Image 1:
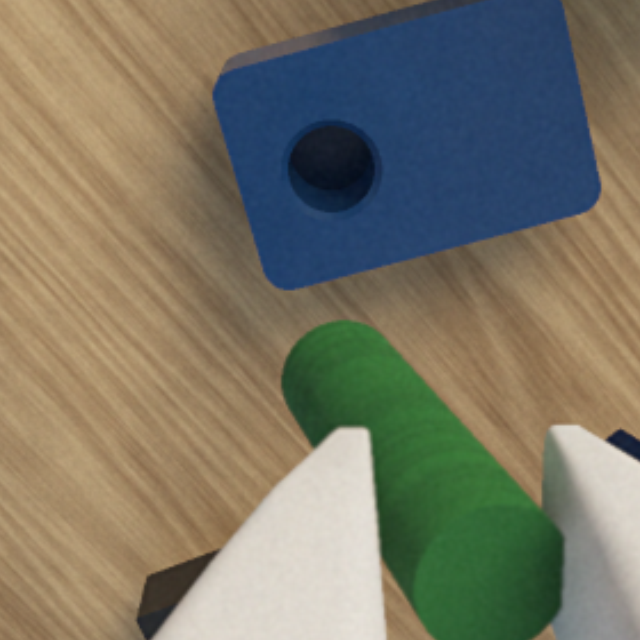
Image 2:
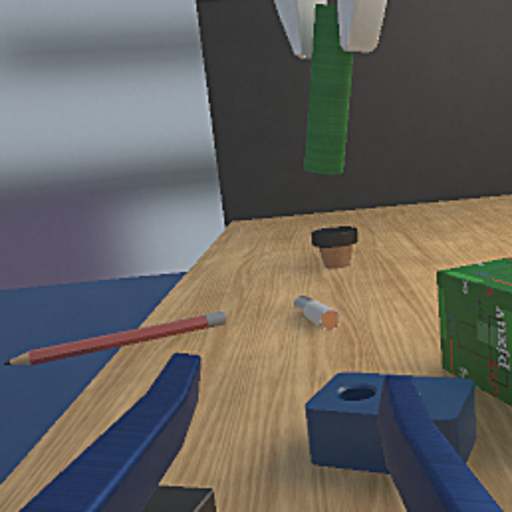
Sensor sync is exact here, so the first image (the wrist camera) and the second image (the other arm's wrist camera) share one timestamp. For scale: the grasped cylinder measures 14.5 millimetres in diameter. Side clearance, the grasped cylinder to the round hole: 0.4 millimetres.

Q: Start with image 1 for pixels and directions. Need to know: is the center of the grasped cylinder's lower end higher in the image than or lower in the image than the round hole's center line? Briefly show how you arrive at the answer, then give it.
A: Tip at [340, 378], round hole at [331, 170]
Gap along the axis ≈ 91.2 mm
Pushed straight in, it lands at [333, 214]
Its miss has a component of 43.9 px down in the image
Scale that way ≈ 5.67 px/mm
Offset = 43.9 / 5.67 = 7.7 mm
Answer: lower
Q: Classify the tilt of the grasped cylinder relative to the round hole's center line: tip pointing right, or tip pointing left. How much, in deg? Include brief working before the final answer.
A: Tip at [340, 378]
50 mm back along its center line: [470, 550]
If it were straight, that would be at [348, 555]
The difference has a component of 123.7 px right
At about 11.16 px/mm, that's 123.7 / 11.16 = 11.1 mm
Its tail end leans asin(11.1 / 50) = 13° that way, so its tip points left
Answer: left, 13 degrees
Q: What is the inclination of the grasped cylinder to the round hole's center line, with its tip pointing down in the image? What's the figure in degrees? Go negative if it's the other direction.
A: 0
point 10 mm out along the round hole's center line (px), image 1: [332, 182]
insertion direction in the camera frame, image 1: [-0.03, -0.34, 0.94]
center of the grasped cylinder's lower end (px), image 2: [323, 169]
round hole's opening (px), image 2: [356, 392]
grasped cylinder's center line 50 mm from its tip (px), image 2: [334, 26]
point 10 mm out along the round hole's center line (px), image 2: [354, 369]
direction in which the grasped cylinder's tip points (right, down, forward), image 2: [-0.09, 0.93, 0.35]
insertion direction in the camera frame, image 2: [0.09, 0.97, 0.22]
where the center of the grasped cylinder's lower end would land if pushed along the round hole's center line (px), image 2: [345, 399]
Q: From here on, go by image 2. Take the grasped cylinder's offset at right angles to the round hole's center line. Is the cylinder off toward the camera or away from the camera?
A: toward the camera
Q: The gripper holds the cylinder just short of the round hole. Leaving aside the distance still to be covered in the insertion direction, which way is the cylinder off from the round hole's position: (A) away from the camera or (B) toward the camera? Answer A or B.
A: B
